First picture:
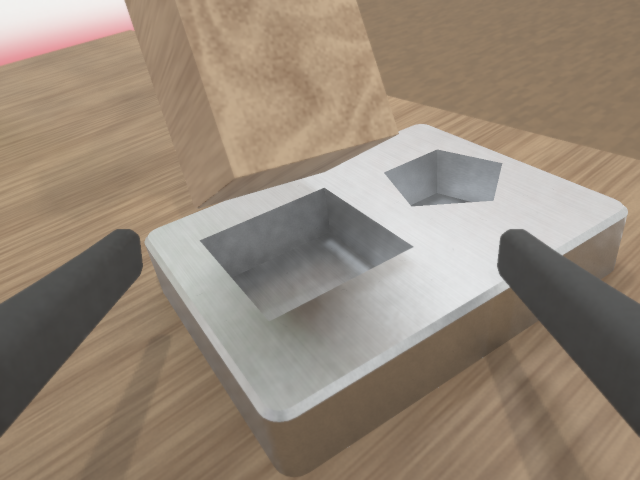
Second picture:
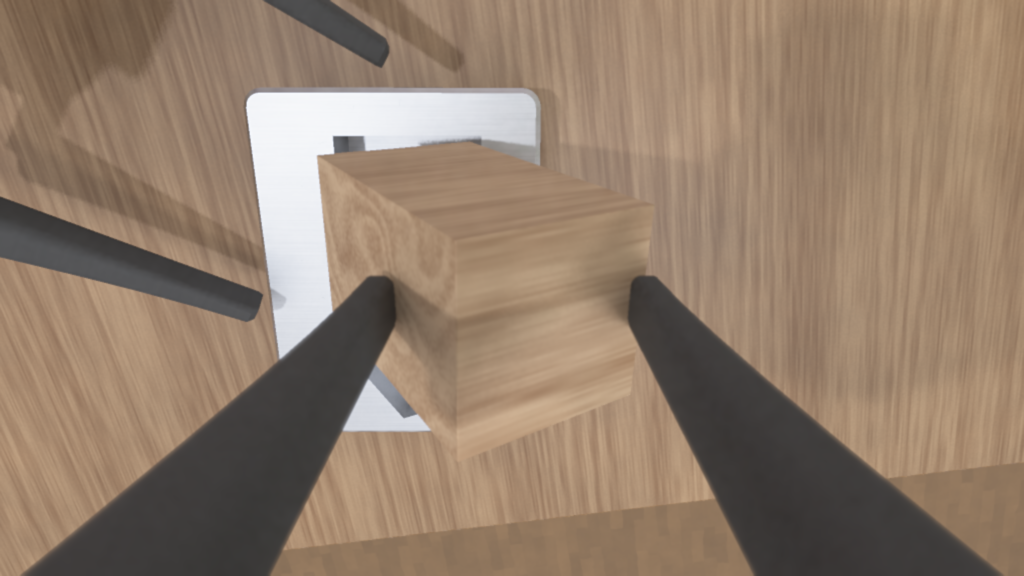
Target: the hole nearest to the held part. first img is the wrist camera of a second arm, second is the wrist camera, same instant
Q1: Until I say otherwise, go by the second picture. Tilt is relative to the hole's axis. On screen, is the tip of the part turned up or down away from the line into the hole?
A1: up
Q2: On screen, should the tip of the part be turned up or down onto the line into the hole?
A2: down
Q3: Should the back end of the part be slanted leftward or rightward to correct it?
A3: It should be slanted leftward.
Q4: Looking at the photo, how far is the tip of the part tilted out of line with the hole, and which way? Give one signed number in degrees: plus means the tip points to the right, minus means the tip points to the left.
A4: -33°
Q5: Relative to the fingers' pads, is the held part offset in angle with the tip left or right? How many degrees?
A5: left, 33°
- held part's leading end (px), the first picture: [289, 174]
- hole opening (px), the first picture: [301, 243]
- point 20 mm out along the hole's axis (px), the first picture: [291, 187]
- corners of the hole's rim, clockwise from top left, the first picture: [199, 240], [324, 187], [413, 246], [269, 321]
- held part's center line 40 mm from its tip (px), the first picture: [245, 41]
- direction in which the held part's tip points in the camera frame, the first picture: [0.31, 0.95, 0.04]
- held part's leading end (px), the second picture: [401, 225]
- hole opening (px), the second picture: [410, 209]
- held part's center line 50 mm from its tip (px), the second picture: [485, 282]
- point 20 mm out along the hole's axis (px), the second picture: [400, 221]
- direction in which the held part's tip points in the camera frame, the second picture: [-0.55, -0.35, 0.76]
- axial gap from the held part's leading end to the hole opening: 23.7 mm
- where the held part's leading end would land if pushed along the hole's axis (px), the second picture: [413, 210]
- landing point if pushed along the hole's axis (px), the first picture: [300, 241]
